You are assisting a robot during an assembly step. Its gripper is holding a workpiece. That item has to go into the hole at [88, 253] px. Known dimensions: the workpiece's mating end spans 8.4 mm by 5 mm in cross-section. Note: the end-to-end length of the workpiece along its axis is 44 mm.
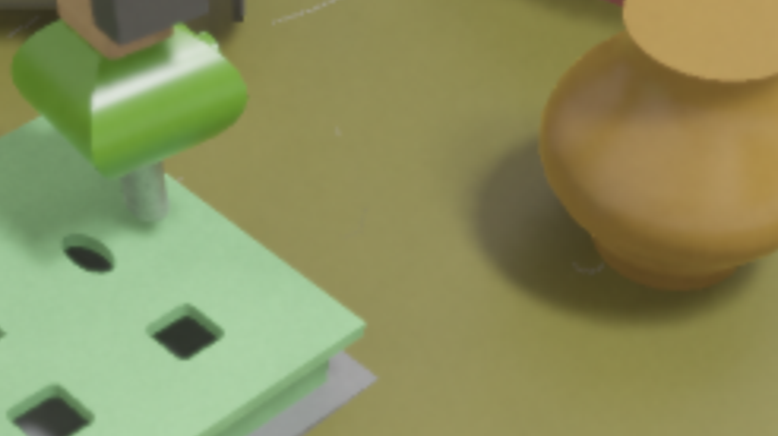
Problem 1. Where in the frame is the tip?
(147, 206)
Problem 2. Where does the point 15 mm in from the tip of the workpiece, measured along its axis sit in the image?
(130, 105)
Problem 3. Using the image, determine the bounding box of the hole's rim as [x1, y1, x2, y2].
[61, 233, 115, 274]
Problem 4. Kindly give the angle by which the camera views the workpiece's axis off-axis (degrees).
56
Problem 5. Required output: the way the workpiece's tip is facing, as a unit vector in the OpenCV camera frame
[0.14, 0.77, 0.62]
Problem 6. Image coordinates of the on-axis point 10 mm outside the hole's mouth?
(87, 193)
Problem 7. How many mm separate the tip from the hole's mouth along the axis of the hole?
2.5 mm
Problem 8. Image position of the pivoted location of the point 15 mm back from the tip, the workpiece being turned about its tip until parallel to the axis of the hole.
(148, 113)
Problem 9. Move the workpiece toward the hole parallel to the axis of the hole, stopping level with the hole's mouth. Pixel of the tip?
(146, 220)
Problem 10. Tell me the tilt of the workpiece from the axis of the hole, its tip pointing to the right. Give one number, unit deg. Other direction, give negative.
9
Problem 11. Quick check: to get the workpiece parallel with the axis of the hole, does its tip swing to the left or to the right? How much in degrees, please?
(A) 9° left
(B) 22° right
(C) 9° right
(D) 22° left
A
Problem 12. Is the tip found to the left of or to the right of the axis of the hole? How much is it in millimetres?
7.4 mm right
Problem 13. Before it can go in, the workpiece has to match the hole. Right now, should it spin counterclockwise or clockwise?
counterclockwise
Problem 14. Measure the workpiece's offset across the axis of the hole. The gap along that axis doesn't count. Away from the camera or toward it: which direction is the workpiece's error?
Away from the camera.
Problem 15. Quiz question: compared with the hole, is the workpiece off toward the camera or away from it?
Away from it
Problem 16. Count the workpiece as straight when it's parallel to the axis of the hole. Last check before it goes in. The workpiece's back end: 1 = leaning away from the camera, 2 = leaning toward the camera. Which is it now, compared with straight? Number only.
1
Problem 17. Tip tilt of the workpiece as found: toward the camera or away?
As found, the tip is tilted 8° toward the camera.
